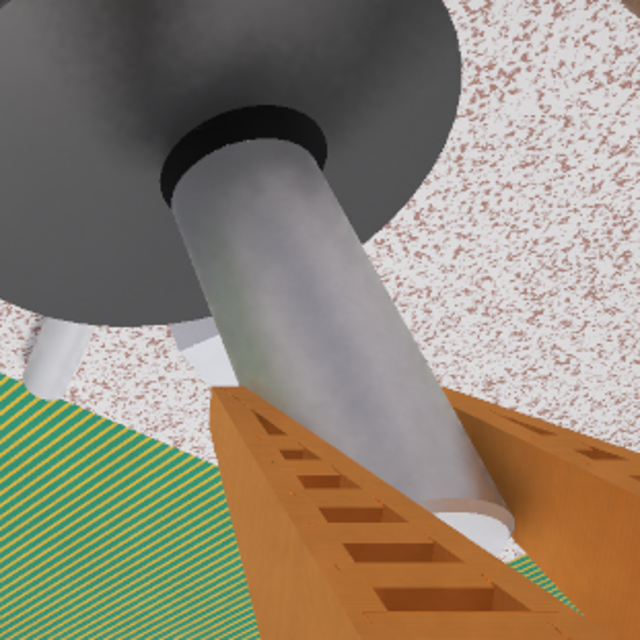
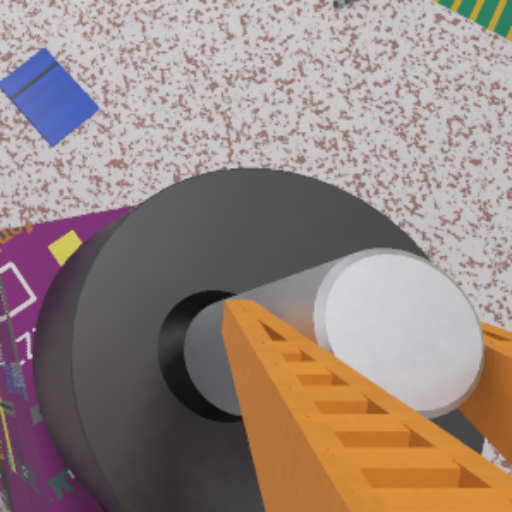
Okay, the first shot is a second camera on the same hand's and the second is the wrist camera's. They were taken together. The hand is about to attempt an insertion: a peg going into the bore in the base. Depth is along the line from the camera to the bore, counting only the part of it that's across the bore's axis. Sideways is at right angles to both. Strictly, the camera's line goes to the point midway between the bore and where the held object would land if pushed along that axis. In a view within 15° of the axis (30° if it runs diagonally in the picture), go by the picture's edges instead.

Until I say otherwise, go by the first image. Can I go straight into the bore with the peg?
No. Tilt the peg's tail end 3° towards the camera, pivoting on its tip. Then guide it straight in.
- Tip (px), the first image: [241, 186]
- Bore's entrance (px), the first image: [242, 169]
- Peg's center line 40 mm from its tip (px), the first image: [373, 471]
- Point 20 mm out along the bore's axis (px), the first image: [298, 281]
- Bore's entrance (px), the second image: [221, 354]
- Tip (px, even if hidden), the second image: [238, 357]
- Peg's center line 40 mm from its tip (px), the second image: [363, 336]
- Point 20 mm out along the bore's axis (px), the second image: [272, 353]
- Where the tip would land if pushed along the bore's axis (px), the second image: [229, 357]
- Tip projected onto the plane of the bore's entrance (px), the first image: [232, 167]
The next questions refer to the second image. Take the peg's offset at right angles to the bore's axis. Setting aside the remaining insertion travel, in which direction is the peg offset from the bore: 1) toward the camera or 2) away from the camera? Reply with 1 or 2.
2
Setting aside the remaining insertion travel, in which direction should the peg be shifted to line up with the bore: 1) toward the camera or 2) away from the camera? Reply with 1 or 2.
1
